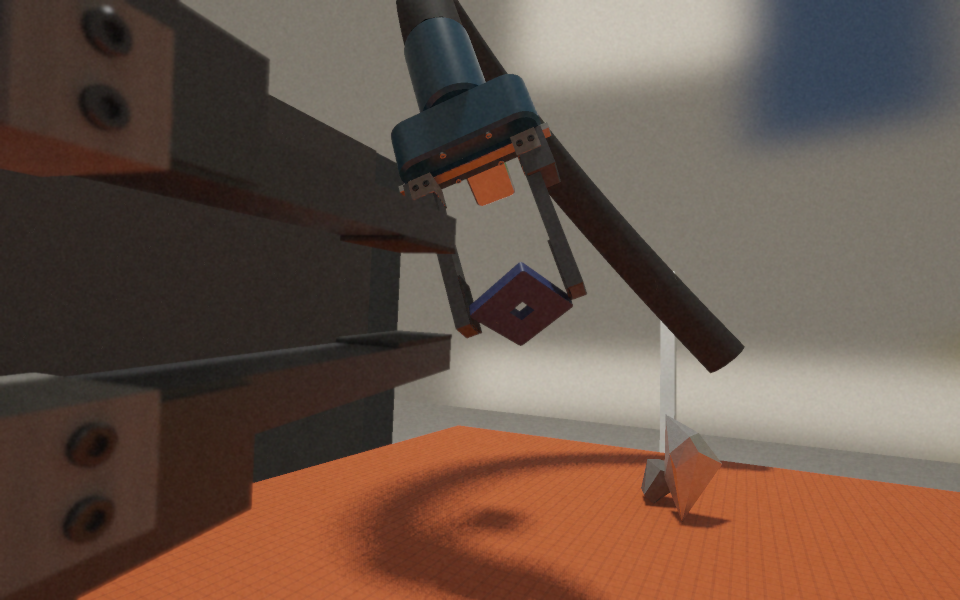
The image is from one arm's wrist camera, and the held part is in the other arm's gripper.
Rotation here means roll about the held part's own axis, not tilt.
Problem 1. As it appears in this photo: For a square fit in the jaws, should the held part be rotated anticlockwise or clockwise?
clockwise
